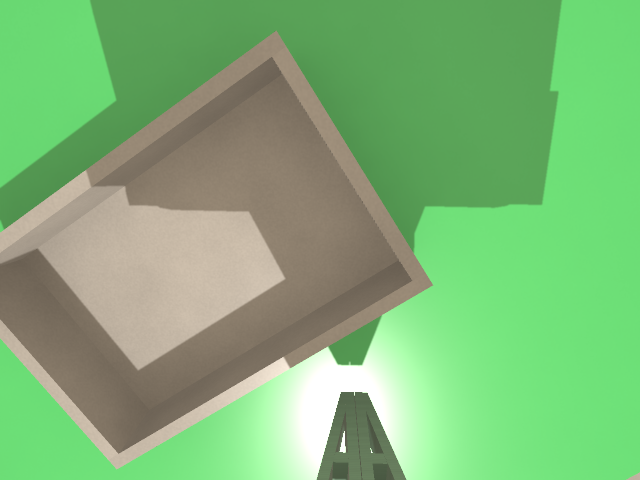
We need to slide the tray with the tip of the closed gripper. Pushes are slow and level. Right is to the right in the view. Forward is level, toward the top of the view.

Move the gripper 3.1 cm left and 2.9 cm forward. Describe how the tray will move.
It slides along with almost no turn.
